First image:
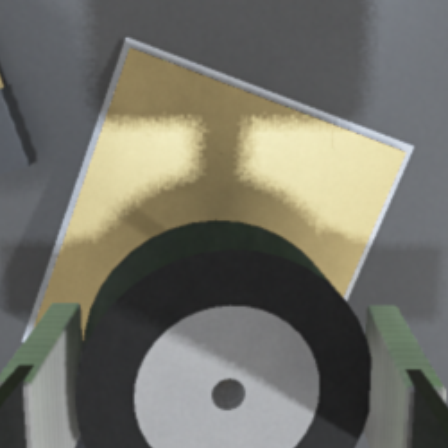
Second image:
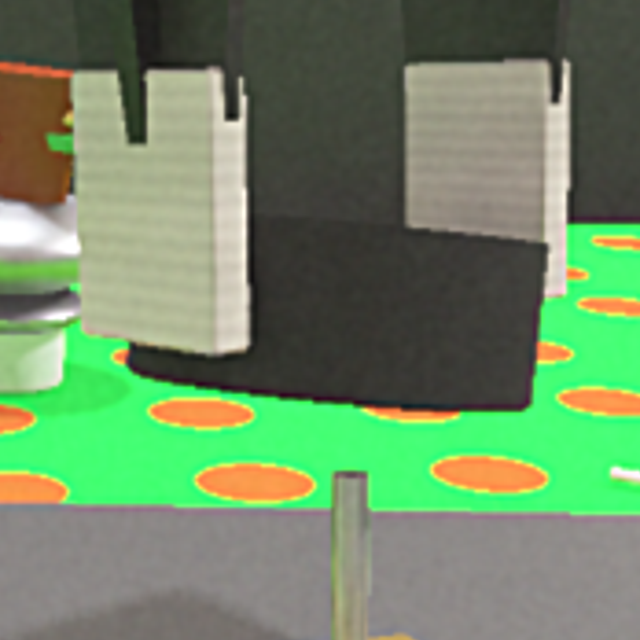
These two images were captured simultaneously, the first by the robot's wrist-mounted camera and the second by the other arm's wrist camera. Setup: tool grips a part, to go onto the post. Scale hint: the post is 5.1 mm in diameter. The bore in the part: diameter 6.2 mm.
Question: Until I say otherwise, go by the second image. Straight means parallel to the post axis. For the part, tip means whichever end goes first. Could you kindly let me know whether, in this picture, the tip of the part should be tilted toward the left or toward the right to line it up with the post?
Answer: The tip should be tilted toward the right.

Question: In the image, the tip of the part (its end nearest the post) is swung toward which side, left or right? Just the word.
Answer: left

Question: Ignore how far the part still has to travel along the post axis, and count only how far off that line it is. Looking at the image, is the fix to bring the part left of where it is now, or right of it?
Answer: The fix is to bring it right.

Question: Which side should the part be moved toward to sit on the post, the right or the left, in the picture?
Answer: right

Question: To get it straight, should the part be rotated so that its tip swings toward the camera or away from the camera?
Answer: Away from the camera

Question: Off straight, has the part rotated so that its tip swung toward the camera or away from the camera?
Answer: Toward the camera

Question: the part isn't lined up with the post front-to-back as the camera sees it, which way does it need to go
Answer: forward, toward the camera

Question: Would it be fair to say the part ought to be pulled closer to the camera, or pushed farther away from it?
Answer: pulled
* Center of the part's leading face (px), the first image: [214, 343]
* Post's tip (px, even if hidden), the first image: [220, 336]
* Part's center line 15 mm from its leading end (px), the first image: [223, 377]
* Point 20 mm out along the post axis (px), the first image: [220, 378]
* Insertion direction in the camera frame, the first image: [0.00, -0.20, 0.98]
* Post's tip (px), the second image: [350, 473]
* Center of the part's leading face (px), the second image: [327, 390]
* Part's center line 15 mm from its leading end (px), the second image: [337, 277]
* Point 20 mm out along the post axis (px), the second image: [352, 324]
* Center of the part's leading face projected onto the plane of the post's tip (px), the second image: [326, 471]
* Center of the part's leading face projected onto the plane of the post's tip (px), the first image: [214, 323]

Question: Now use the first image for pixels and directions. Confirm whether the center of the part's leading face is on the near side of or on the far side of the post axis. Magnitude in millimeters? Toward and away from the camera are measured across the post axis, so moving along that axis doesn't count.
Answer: 3.2 mm to the near side
